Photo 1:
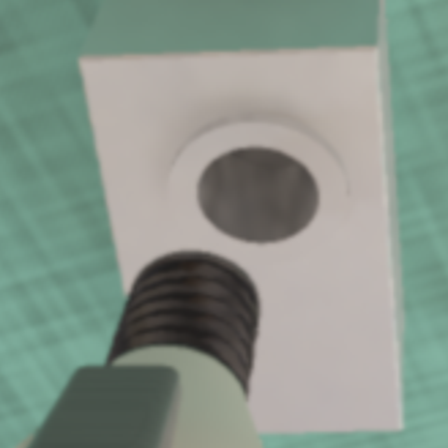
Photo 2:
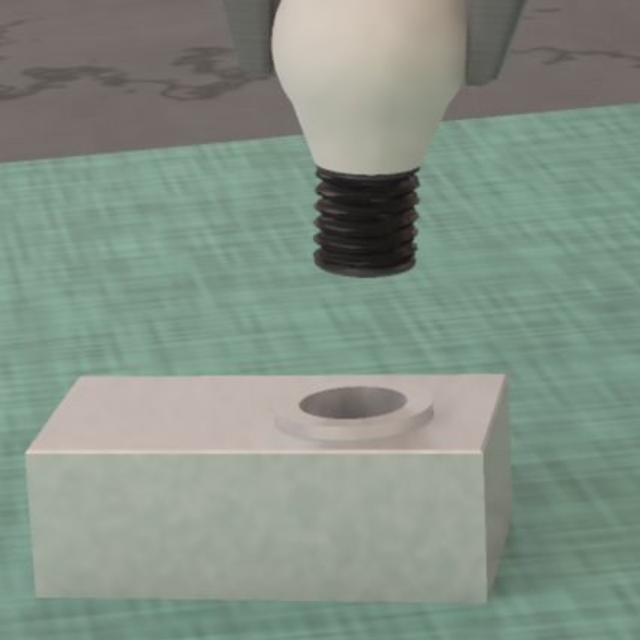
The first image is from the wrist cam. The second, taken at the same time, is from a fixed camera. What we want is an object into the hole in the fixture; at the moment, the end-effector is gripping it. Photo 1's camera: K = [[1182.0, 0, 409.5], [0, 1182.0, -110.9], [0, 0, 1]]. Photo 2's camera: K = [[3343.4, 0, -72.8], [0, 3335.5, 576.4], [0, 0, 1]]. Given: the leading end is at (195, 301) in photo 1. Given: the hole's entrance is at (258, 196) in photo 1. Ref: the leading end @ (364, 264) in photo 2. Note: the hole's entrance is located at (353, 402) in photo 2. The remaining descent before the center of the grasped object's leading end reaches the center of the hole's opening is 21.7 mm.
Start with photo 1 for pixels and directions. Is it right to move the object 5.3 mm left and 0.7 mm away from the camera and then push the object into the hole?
Not yet. That move goes the wrong way. Swing the object's back end 4.1° away from the camera, pivoting on its leading end. Move the object 5.3 mm right and 0.7 mm away from the camera. Then push it straight in.
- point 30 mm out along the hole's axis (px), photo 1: (227, 364)
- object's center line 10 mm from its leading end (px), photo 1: (181, 360)
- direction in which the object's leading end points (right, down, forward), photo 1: [0.00, -0.37, 0.93]
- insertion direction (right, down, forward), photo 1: [0.00, -0.43, 0.90]
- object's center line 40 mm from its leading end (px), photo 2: (372, 17)
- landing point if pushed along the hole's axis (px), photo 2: (369, 393)
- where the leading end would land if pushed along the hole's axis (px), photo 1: (221, 185)

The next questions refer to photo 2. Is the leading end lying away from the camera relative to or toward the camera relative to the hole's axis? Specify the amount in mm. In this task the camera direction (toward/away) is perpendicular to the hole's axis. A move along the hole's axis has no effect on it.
away, 4.6 mm

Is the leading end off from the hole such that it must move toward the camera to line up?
yes
